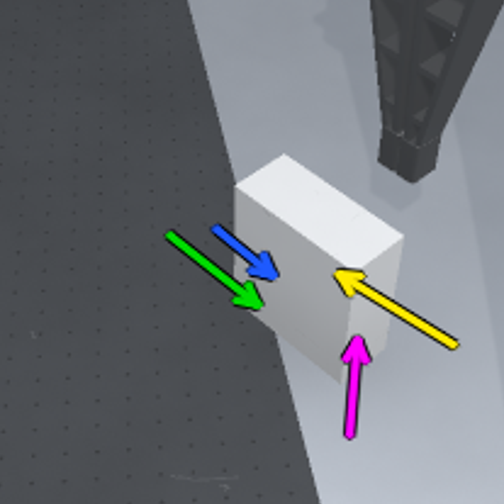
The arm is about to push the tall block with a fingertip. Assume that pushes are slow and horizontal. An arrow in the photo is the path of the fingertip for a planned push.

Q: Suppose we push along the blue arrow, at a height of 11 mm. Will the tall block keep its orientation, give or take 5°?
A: Yes.
